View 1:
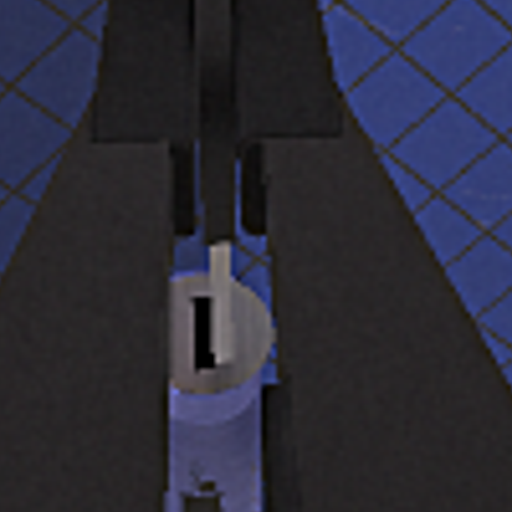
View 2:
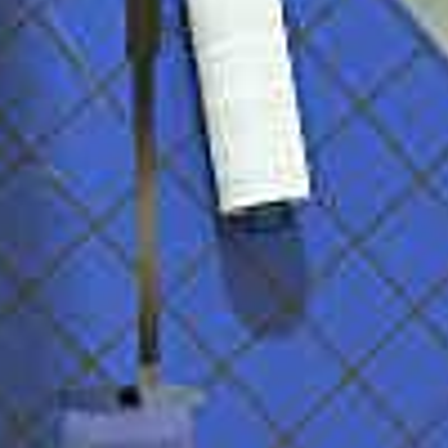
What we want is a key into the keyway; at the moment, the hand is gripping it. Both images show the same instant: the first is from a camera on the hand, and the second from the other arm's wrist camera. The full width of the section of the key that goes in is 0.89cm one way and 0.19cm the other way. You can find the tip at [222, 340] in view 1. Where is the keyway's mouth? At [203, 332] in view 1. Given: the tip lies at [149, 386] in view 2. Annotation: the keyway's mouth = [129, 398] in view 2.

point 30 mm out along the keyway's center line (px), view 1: [196, 162]
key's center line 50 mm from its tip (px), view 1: [213, 23]
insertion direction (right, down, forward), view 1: [0.05, 0.66, 0.75]
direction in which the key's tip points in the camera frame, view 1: [0.05, 0.66, 0.75]
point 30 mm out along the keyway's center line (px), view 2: [120, 81]
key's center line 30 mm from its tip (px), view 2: [142, 63]
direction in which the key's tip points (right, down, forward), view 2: [0.03, 0.96, 0.27]
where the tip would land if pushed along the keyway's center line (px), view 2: [150, 401]
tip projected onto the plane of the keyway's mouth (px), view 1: [222, 348]

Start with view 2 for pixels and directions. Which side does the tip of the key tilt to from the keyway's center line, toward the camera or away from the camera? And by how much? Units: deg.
0°

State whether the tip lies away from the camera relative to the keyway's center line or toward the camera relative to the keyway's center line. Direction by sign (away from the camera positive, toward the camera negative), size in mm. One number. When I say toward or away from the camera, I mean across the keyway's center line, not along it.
-2.0

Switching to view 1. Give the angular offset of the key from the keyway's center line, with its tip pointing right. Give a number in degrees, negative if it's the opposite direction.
0
